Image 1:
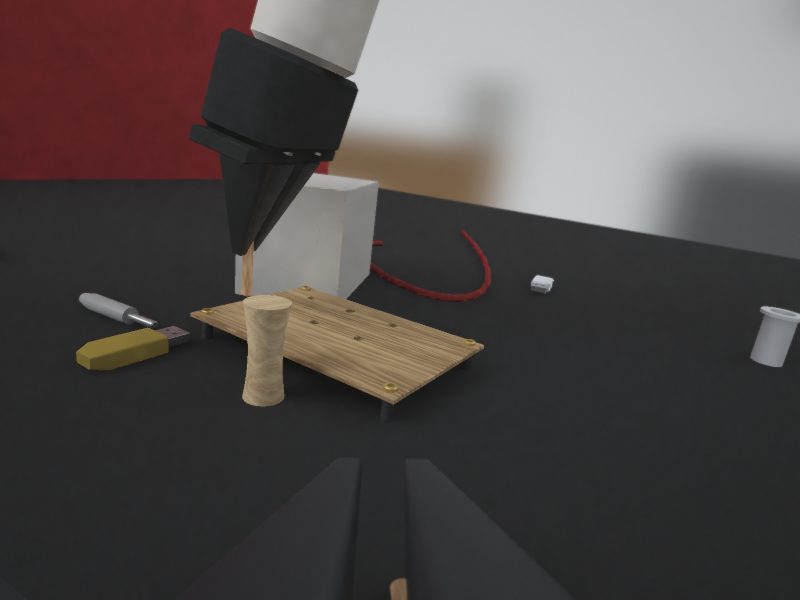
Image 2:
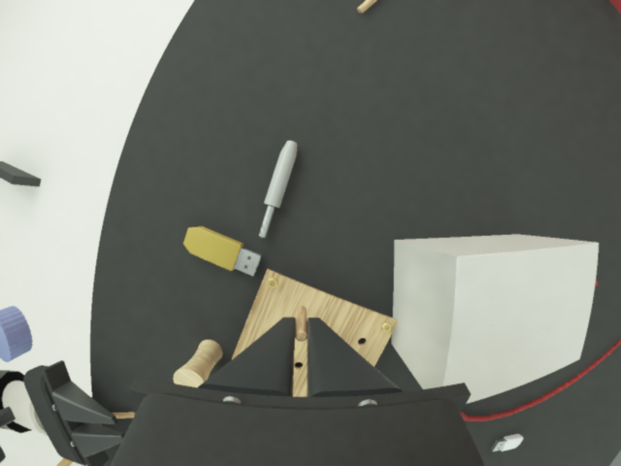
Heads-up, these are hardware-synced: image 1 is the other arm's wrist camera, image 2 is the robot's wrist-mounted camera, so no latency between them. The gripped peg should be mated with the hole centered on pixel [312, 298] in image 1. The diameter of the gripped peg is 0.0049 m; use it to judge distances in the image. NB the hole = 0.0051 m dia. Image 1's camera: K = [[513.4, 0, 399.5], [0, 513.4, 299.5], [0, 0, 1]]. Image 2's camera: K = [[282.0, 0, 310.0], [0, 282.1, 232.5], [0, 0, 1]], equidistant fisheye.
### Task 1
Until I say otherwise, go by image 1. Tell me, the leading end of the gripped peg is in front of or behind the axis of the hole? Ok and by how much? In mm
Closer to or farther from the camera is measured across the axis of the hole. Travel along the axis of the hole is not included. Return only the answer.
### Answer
In front, 22.6 mm
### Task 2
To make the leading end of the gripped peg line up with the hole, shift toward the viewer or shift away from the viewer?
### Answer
Away
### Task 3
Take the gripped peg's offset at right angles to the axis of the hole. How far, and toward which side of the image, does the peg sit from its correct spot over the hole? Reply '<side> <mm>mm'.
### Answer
left 33.5mm
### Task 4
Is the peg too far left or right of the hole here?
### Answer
left
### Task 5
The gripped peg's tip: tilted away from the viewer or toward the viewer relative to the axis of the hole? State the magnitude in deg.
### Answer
0°
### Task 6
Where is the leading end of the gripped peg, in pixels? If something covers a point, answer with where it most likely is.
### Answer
[246, 295]
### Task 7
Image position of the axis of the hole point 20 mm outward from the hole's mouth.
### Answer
[314, 263]
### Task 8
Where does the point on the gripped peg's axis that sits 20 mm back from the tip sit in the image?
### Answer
[247, 256]
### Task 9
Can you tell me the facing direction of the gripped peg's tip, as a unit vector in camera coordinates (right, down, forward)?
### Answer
[-0.11, 0.95, 0.29]
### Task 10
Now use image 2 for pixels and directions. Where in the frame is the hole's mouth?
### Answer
[362, 341]
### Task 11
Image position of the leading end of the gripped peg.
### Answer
[301, 309]
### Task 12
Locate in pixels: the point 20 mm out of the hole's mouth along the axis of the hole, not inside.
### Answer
[370, 358]
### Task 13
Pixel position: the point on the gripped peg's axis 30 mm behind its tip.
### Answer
[301, 332]
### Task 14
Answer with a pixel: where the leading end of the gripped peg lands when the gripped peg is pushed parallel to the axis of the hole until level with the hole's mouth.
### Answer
[301, 305]
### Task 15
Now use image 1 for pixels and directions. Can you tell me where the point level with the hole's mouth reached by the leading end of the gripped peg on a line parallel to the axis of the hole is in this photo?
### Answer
[246, 308]
